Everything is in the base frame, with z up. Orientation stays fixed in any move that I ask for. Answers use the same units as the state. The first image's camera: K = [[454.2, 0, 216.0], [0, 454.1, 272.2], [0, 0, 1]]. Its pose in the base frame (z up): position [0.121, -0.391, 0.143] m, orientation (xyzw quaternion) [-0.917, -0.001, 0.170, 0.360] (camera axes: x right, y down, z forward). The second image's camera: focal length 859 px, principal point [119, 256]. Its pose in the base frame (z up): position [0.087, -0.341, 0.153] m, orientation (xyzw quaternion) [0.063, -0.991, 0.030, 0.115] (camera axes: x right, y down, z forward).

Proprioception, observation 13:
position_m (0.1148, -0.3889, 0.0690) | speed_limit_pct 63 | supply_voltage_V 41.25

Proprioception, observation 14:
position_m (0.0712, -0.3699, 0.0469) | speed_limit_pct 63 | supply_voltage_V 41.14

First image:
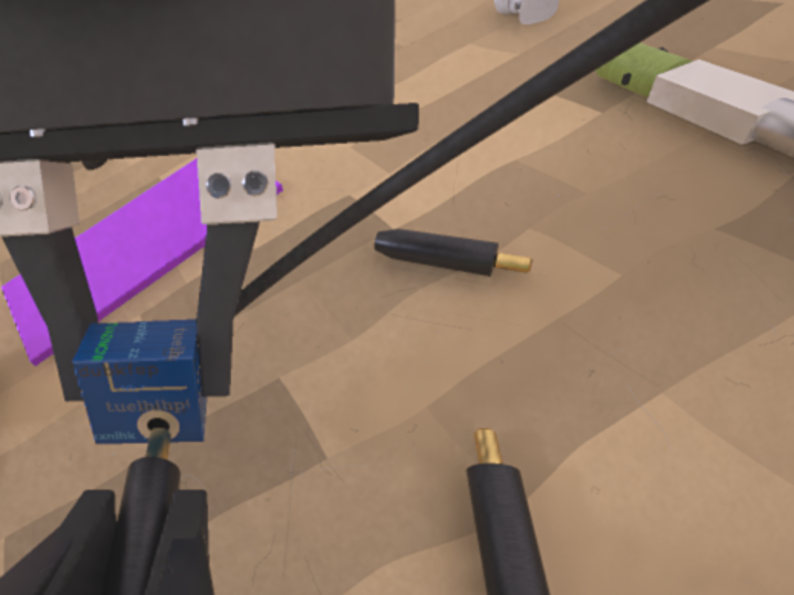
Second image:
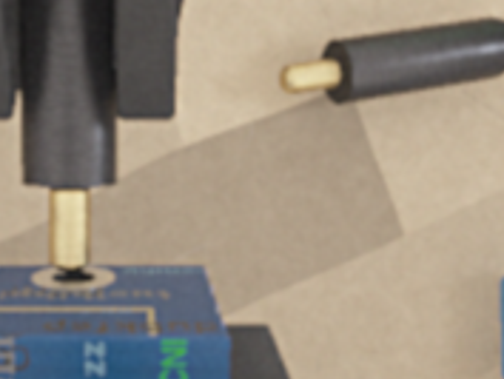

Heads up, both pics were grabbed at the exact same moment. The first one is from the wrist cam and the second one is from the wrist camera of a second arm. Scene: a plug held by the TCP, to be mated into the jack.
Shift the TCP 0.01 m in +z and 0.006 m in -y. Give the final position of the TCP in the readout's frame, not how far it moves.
(0.0712, -0.3759, 0.0569)
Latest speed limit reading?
63%
